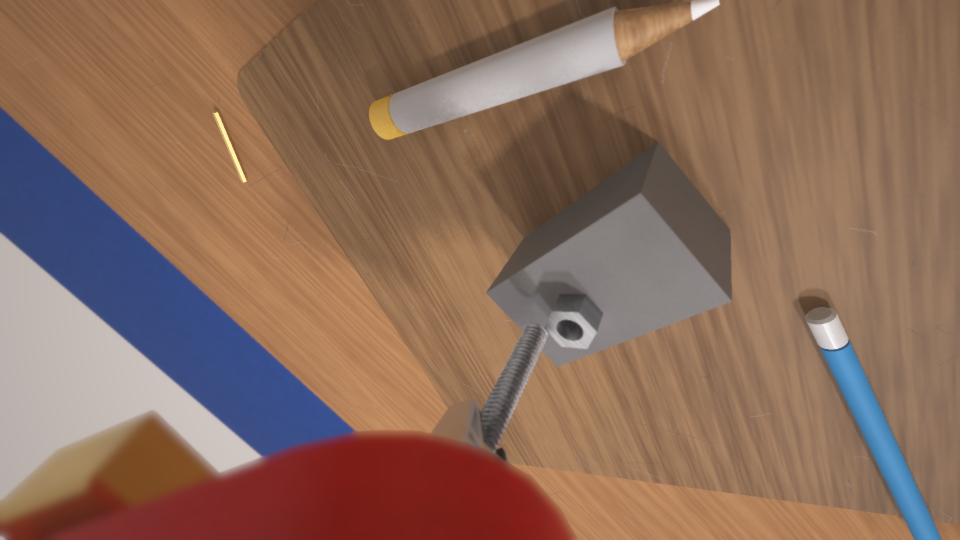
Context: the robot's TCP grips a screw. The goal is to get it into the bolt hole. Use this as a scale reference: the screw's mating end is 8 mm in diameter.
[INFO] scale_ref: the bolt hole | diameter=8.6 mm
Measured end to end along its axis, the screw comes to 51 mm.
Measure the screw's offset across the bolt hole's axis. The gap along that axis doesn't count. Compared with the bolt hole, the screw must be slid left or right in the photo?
Right
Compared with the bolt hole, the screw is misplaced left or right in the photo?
Left
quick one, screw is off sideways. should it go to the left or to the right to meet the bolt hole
to the right
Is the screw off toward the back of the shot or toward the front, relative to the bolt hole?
Toward the back
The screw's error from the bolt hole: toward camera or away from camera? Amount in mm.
Away from camera, 6 mm.
